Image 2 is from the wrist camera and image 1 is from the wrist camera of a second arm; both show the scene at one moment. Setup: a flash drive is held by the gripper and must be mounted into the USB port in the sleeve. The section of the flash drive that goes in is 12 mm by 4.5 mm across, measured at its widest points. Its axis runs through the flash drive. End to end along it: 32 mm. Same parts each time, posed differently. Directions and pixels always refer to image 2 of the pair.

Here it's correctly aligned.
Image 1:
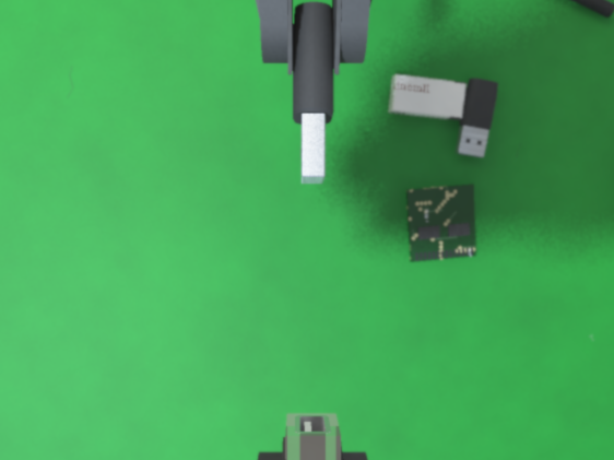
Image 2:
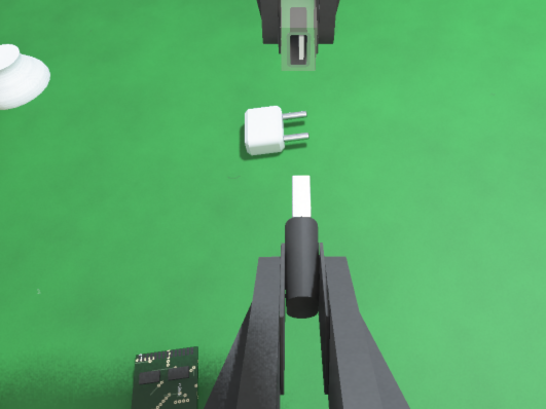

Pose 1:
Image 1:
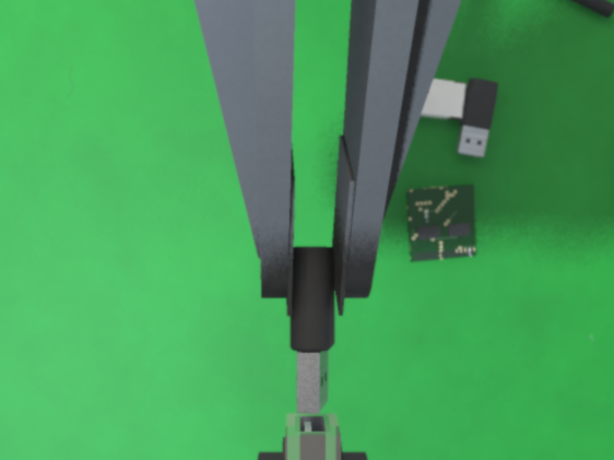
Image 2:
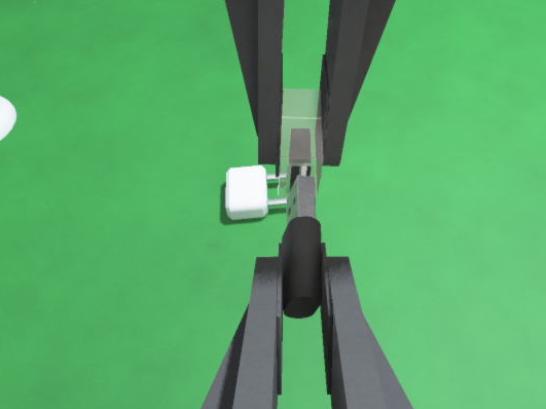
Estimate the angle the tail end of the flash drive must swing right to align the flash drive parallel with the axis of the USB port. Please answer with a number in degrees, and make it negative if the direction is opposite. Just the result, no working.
0
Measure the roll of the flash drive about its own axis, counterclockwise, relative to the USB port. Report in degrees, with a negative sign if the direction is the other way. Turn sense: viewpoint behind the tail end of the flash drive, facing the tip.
-11
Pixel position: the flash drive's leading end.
[300, 188]
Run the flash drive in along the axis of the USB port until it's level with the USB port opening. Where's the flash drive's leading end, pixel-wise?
[300, 174]
